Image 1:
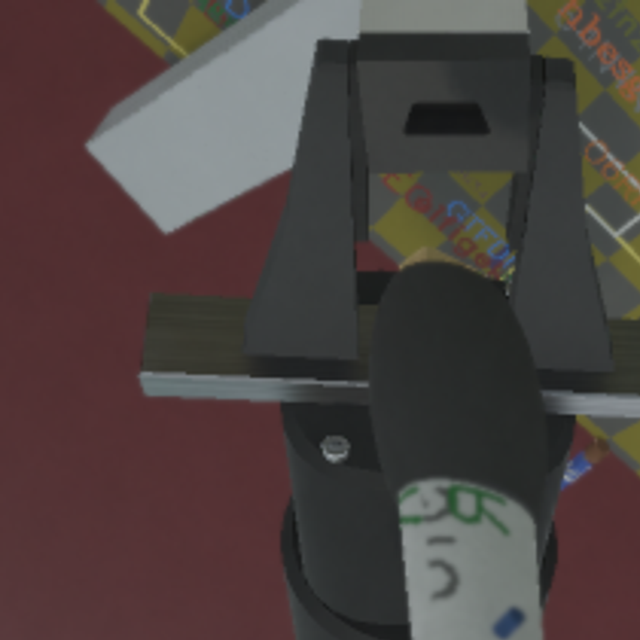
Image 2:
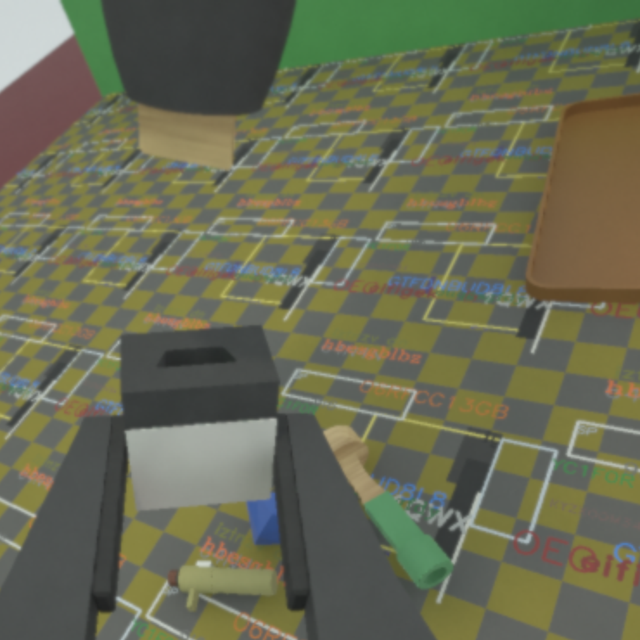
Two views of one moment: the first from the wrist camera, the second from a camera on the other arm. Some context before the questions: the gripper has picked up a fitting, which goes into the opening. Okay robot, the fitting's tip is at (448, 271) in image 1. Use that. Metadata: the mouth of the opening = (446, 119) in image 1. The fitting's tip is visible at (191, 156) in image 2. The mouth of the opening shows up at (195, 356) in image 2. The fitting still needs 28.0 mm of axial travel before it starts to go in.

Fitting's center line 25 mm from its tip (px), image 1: (461, 428)
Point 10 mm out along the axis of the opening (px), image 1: (446, 164)
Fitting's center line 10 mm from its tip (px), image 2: (193, 51)
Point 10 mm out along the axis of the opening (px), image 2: (193, 293)
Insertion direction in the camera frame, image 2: [0.02, 0.76, 0.65]
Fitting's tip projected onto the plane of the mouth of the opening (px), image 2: (197, 364)
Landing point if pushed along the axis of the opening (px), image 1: (447, 135)
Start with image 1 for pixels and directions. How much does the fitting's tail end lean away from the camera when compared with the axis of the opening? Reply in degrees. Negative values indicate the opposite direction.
+1
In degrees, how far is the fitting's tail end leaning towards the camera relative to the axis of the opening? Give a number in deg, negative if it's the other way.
-1
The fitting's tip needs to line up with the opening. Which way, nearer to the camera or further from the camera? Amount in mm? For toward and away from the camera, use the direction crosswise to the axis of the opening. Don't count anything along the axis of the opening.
Nearer, 2 mm
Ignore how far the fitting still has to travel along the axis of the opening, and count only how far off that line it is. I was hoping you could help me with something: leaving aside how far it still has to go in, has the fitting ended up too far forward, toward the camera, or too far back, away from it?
back
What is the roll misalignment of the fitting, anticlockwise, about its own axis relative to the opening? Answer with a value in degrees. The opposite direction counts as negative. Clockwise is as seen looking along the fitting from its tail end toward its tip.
-32
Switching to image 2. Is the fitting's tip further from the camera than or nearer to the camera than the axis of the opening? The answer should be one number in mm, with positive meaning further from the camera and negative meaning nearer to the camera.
-2
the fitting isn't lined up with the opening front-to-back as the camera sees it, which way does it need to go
back, away from the camera
